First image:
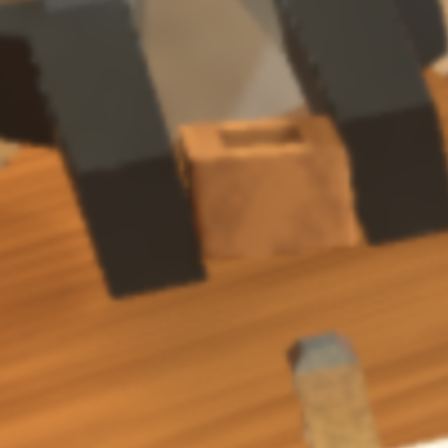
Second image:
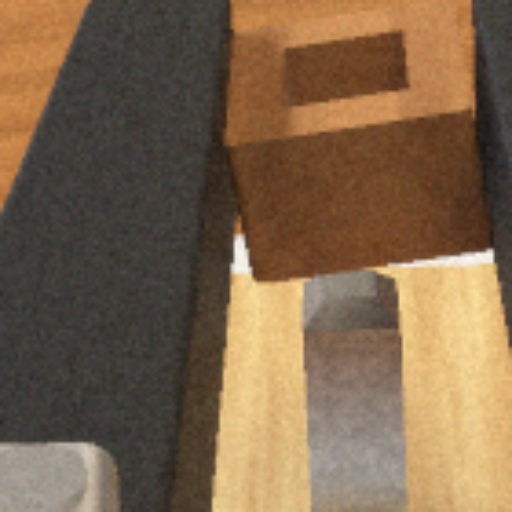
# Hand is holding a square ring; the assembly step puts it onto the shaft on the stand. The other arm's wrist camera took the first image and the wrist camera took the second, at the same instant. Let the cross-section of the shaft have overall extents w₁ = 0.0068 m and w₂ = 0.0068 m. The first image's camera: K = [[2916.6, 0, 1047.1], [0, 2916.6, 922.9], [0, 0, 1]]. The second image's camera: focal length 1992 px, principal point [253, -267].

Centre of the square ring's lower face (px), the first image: [272, 235]
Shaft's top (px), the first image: [318, 341]
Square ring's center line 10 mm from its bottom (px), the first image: [261, 138]
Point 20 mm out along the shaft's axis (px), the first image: [272, 156]
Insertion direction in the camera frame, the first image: [0.09, 0.81, 0.58]
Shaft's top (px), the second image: [349, 284]
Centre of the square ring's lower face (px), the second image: [370, 204]
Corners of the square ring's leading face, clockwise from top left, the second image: [257, 161], [475, 128], [496, 252], [252, 288]
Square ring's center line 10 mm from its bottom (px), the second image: [344, 70]
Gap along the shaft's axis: 9.6 mm
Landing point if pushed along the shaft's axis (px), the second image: [375, 335]
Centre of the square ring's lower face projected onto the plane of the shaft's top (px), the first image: [294, 321]

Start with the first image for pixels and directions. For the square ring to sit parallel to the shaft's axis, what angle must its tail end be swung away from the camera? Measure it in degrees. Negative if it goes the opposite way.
-5

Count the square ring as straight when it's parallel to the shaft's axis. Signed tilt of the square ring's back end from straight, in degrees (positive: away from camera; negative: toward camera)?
+5°

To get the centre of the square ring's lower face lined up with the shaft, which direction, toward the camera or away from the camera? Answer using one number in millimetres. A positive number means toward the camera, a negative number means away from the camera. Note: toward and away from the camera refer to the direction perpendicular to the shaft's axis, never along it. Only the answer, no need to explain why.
+6.9

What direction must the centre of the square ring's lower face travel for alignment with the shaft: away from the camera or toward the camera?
Toward

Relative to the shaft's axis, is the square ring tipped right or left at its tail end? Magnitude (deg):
Right, 7 degrees

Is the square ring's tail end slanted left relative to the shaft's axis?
No
